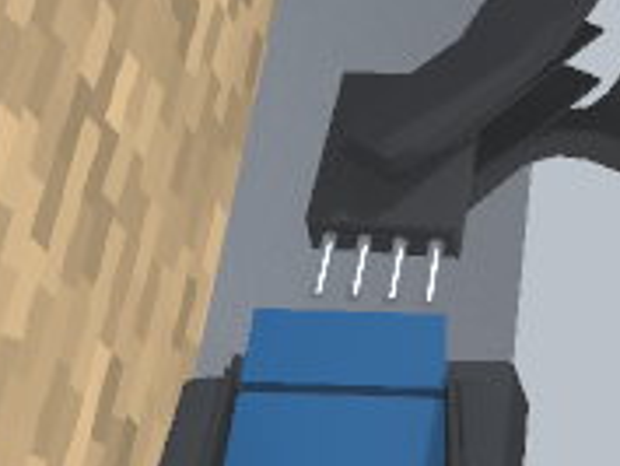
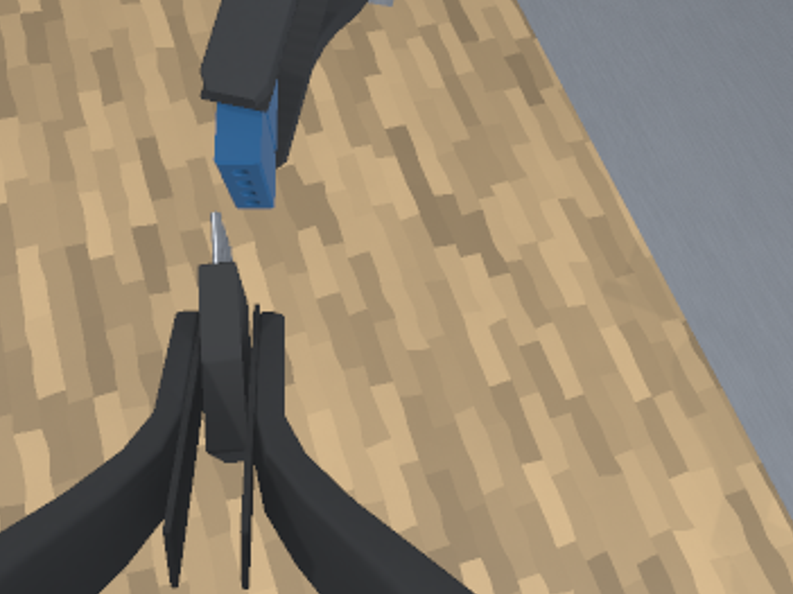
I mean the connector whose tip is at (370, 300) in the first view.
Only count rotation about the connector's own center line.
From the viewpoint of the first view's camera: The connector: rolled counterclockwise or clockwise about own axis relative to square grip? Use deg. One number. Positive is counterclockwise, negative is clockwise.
-4
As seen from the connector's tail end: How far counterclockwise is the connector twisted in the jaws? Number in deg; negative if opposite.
4
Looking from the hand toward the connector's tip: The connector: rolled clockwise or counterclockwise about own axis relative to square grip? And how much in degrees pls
4° counterclockwise
